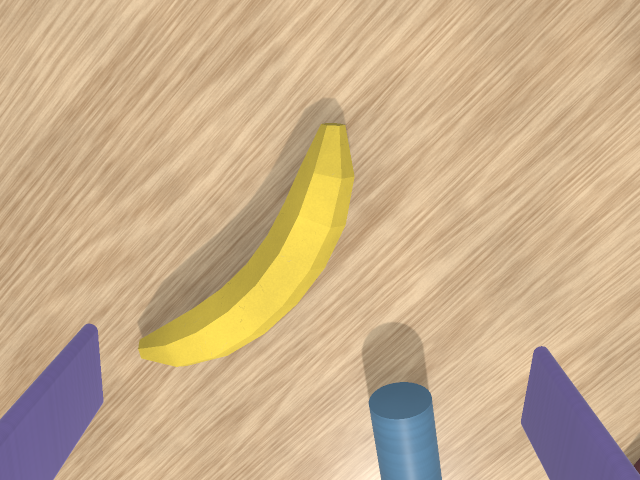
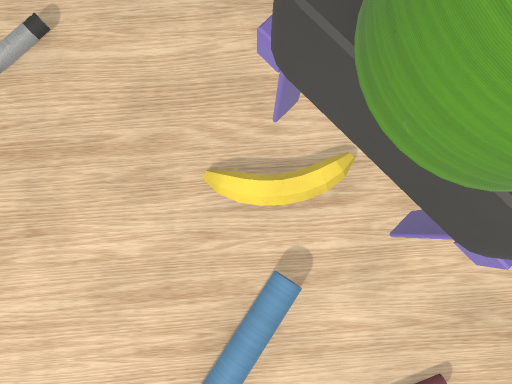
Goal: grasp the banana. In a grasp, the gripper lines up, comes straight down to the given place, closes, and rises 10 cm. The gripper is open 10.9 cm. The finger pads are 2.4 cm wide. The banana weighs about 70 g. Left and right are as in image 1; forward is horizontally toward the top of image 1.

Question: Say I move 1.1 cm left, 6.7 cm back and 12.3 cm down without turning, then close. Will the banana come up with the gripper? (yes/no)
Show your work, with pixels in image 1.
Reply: Open fingertips: (189, 357) and (409, 368)
Their height above the table: 1.5 cm
Way in: a finger hits the banana at (184, 345).
Answer: no

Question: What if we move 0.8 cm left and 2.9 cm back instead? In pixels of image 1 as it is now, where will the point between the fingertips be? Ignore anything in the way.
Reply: (285, 470)

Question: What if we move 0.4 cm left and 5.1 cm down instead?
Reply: (305, 296)

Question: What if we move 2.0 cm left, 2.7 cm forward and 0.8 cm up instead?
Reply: (224, 290)

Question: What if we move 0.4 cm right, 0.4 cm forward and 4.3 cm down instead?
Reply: (329, 294)
